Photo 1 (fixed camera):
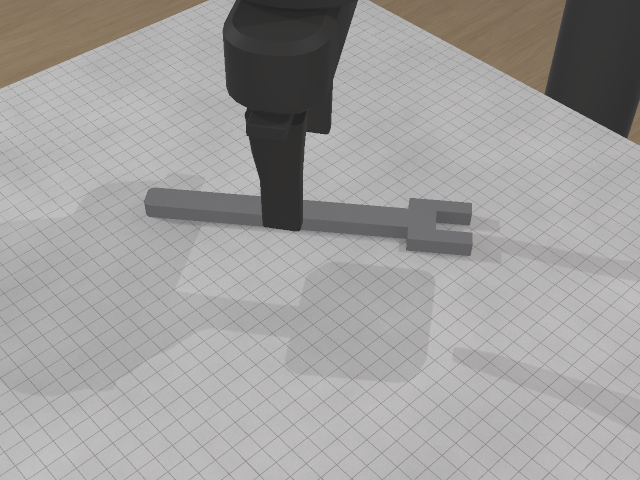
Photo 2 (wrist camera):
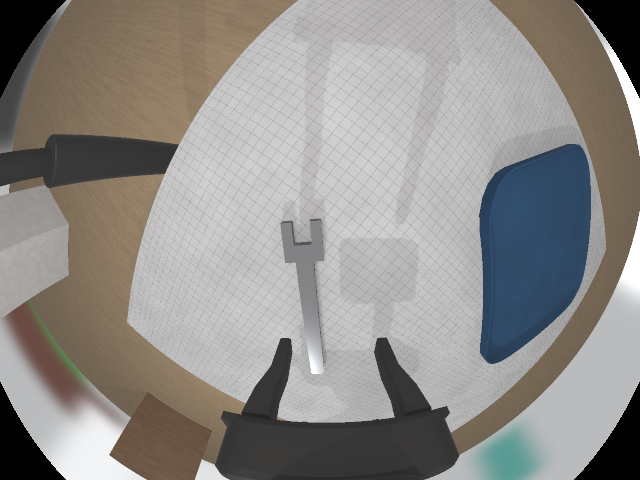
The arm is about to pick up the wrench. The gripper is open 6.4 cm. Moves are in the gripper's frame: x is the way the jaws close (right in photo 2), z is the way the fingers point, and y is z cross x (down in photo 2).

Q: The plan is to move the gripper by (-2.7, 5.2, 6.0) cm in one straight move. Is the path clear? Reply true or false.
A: false
